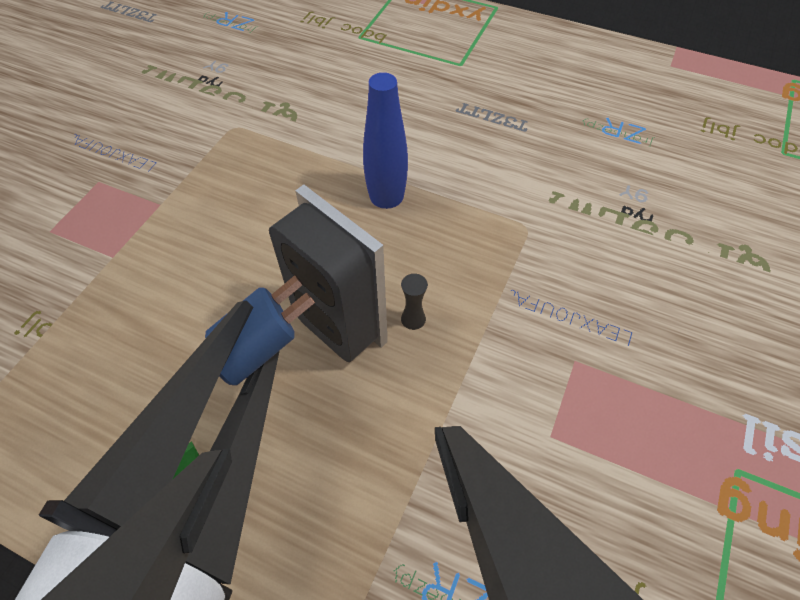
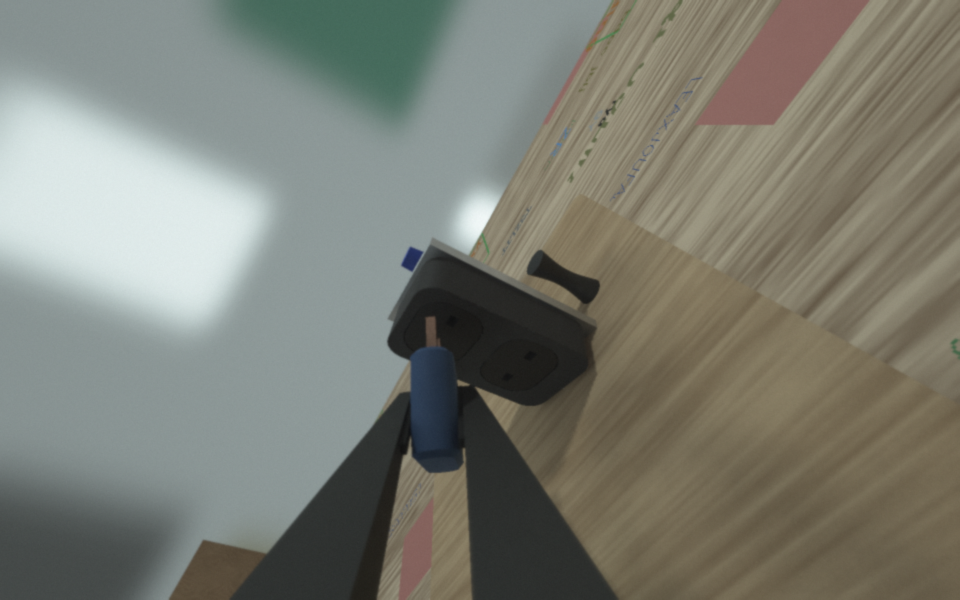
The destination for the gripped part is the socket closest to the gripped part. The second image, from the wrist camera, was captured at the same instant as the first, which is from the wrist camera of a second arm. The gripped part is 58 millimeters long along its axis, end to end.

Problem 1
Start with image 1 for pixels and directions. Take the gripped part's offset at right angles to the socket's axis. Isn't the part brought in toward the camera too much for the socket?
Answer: Yes
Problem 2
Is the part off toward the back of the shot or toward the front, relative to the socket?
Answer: Toward the front
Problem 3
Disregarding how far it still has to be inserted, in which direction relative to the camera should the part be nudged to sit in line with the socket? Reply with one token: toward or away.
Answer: away
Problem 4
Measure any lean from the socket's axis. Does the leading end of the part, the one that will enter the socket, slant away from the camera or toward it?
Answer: toward
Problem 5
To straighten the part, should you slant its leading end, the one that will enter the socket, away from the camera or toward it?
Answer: away
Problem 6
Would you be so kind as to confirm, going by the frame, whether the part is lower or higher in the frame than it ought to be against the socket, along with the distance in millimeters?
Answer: Lower, 4.4 mm
